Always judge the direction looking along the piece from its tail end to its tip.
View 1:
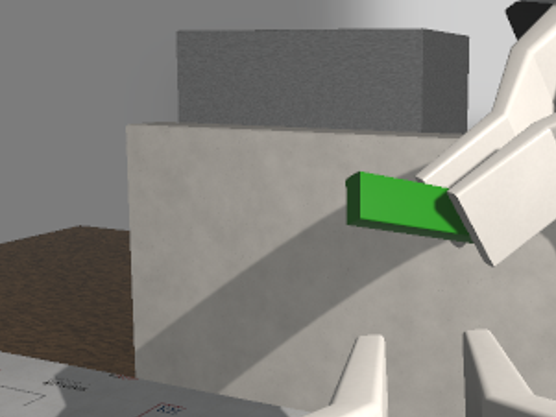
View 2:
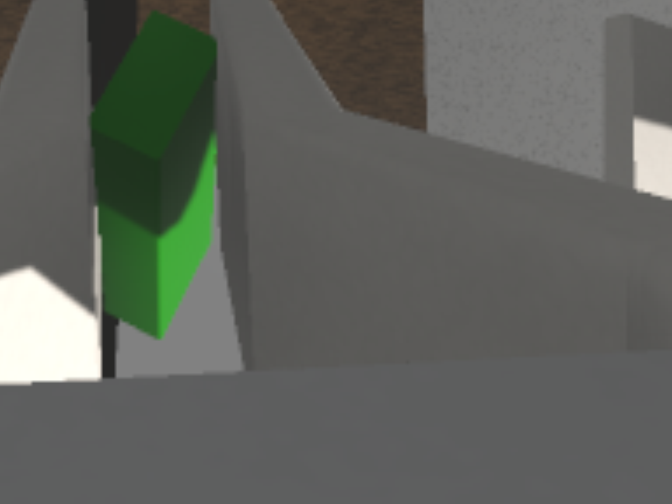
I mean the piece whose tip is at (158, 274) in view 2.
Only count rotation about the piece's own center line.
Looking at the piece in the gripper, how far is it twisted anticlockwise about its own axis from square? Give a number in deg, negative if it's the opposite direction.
-30.9
